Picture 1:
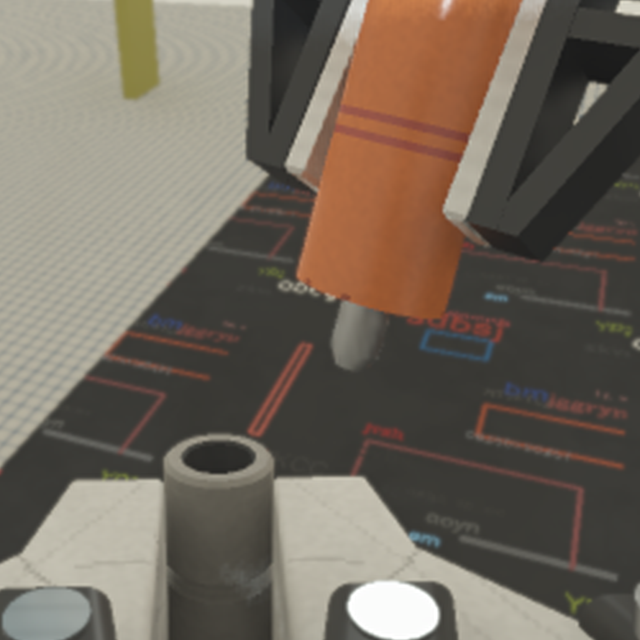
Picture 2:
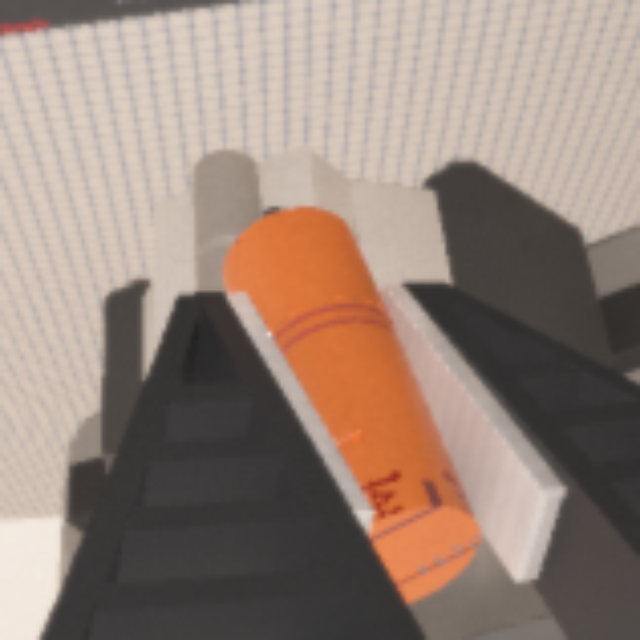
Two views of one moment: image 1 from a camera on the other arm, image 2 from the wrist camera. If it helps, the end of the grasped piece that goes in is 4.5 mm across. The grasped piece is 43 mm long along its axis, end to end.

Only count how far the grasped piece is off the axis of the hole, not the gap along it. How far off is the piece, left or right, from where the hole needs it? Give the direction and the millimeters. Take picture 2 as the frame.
4.9 mm right

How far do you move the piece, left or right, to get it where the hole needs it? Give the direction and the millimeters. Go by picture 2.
4.9 mm left

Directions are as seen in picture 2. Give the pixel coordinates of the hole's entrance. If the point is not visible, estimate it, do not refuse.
x=232, y=322

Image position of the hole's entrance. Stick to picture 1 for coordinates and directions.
x=218, y=456

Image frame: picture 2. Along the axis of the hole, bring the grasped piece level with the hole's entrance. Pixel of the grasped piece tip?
x=271, y=210

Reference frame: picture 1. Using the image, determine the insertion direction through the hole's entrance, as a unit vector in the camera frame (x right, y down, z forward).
[0.01, 0.99, 0.17]

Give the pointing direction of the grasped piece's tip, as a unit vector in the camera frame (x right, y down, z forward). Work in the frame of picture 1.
[-0.23, 0.97, 0.09]

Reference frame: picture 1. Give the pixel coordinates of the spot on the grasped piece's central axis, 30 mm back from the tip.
x=435, y=44

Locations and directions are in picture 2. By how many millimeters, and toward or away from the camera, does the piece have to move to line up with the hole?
19.1 mm away from the camera.

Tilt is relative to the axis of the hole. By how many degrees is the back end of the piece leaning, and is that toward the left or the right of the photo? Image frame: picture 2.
11°, toward the right.

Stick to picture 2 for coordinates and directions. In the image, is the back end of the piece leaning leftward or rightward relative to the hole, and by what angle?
Rightward, 11°

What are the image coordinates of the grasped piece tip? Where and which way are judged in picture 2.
x=272, y=217

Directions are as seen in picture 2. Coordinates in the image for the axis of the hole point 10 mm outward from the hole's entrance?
x=235, y=397

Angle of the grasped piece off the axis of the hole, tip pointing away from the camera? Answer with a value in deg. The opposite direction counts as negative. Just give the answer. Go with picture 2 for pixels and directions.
10

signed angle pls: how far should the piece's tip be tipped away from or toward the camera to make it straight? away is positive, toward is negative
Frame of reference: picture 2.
-10°

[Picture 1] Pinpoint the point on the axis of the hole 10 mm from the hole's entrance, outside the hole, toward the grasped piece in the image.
x=217, y=328

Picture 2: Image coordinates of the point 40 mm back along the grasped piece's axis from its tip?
x=388, y=527

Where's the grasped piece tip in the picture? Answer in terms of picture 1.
x=350, y=366

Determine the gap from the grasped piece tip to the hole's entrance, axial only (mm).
0.9 mm

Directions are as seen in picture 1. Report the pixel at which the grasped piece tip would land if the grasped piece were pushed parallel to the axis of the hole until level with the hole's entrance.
x=350, y=376

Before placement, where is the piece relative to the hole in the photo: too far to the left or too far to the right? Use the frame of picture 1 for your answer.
It's too far to the right.
